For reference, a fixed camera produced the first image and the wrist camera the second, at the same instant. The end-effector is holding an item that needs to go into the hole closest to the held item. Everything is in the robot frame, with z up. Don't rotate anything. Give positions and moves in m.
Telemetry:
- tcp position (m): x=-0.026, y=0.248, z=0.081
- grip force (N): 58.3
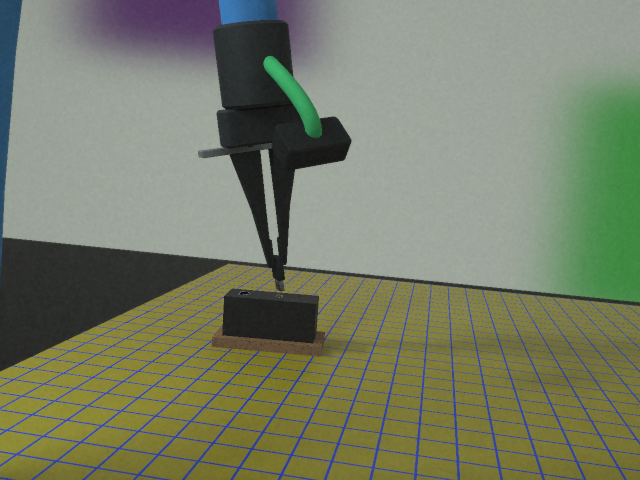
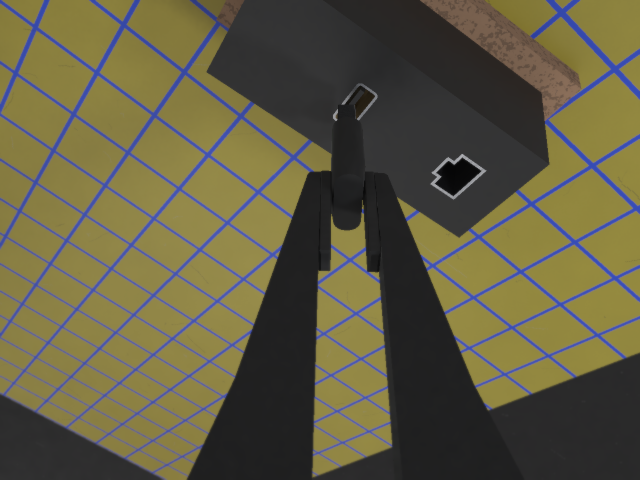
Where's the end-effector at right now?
x=-0.026, y=0.248, z=0.081
